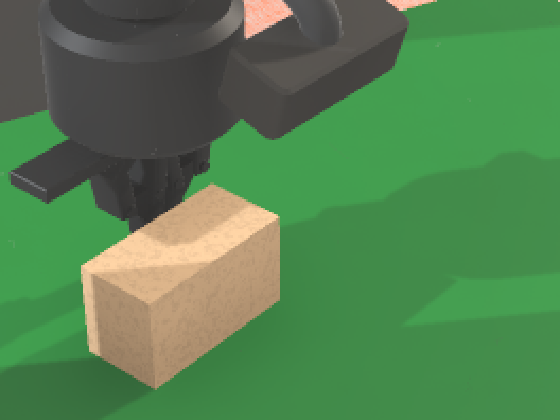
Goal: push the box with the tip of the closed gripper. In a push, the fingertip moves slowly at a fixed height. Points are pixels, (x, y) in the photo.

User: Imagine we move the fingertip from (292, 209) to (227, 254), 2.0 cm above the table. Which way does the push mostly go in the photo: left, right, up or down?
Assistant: left

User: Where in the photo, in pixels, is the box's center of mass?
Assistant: (184, 283)

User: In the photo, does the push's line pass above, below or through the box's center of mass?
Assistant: Through it

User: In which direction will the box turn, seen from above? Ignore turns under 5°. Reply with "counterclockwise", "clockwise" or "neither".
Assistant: neither
